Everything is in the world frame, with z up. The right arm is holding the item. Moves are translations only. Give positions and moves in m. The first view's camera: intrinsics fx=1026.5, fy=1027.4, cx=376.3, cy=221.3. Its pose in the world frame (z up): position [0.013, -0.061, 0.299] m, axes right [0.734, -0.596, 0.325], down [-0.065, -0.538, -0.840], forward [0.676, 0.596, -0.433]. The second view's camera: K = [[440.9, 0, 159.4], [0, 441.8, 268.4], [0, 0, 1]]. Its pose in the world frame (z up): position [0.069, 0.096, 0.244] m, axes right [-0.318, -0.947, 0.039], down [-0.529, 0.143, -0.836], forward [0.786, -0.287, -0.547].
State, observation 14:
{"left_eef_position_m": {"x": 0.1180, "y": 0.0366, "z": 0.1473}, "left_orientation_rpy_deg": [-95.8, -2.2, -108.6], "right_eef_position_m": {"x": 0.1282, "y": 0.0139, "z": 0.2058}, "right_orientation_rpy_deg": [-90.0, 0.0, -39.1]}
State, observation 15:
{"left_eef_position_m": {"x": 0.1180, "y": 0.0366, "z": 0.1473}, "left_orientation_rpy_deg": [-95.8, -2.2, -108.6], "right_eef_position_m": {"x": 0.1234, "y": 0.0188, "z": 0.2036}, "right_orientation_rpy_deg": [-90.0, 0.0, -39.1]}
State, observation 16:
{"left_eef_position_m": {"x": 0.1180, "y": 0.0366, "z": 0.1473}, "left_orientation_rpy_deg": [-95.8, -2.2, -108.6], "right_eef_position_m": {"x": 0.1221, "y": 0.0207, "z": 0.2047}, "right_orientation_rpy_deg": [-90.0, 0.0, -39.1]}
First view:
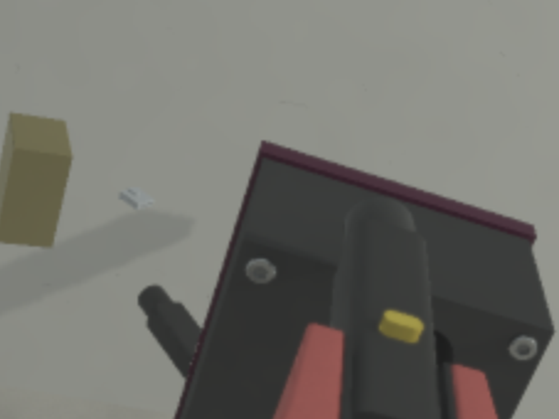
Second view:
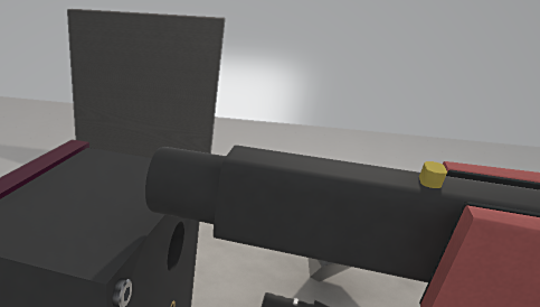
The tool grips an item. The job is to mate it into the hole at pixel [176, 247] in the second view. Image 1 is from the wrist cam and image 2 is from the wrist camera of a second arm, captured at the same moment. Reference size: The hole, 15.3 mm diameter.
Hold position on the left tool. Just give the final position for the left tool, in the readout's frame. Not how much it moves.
{"x": 0.1180, "y": 0.0366, "z": 0.1473}
